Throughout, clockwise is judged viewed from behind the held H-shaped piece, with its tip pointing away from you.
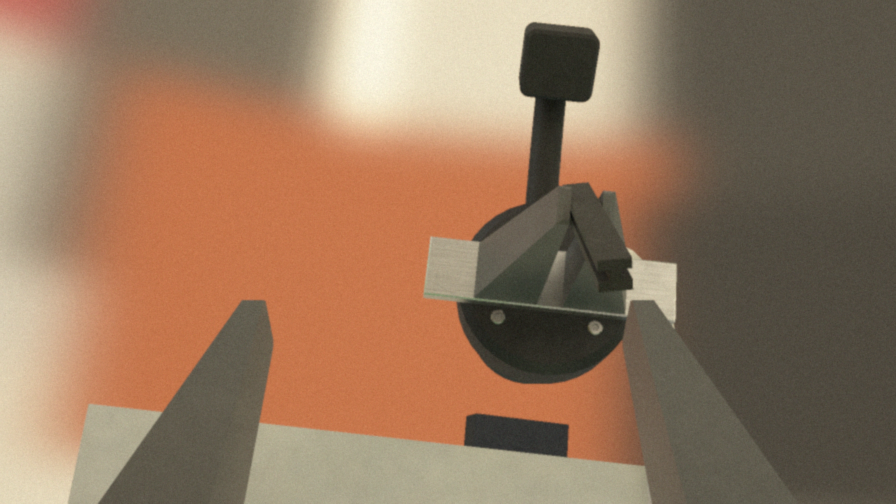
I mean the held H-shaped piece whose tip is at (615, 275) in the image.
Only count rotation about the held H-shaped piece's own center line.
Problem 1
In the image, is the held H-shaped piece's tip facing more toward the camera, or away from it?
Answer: Toward
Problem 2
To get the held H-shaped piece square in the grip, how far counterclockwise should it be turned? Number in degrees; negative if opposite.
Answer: 11.6
